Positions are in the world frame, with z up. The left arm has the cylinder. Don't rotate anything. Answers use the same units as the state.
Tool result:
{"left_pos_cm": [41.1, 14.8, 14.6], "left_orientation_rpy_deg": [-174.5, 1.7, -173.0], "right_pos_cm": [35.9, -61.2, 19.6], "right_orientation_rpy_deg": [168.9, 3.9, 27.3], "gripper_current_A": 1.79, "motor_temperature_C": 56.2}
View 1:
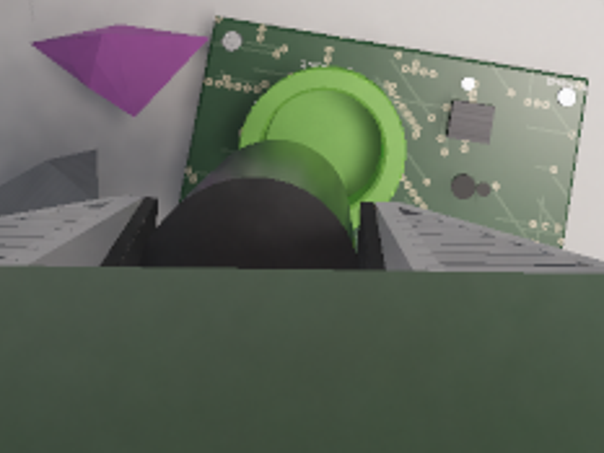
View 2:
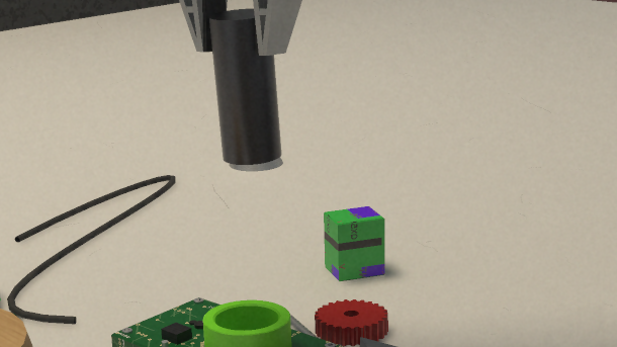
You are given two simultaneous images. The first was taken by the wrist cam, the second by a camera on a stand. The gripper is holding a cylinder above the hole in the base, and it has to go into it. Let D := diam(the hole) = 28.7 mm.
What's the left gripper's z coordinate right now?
14.6
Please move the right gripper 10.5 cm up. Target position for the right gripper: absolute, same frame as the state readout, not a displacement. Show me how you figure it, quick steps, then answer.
Now at [35.9, -61.2, 19.6]
Move by [0.0, 0.0, 10.5]
x: 35.9 + 0.0 = 35.9
y: -61.2 + 0.0 = -61.2
z: 19.6 + 10.5 = 30.1
Answer: [35.9, -61.2, 30.1]
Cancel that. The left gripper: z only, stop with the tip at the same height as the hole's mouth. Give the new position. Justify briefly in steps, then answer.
Now at [41.1, 14.8, 14.6]
Move by [0.0, 0.0, -7.4]
x: 41.1 + 0.0 = 41.1
y: 14.8 + 0.0 = 14.8
z: 14.6 - 7.4 = 7.2
Answer: [41.1, 14.8, 7.2]
